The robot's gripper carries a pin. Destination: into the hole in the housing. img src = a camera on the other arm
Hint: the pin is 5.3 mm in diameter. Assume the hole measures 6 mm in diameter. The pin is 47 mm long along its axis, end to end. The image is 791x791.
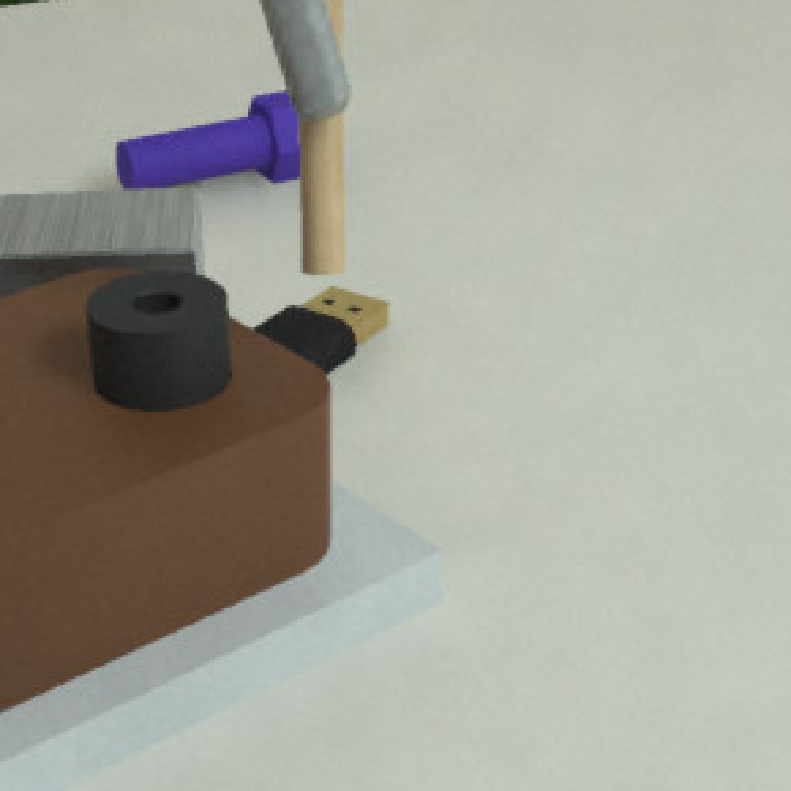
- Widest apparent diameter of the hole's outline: 49 px
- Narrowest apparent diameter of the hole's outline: 21 px
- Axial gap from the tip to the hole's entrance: 1.5 mm
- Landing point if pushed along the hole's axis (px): (323, 282)
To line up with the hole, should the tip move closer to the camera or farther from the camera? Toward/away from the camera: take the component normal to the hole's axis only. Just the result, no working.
Closer
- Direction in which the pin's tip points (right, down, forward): [0.05, 0.95, 0.31]
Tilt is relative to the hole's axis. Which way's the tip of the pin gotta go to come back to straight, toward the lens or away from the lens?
Away
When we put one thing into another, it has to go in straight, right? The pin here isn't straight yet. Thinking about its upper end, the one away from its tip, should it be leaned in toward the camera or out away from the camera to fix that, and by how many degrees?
In toward the camera, 14.1 degrees.
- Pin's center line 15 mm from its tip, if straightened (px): (323, 154)
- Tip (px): (323, 271)
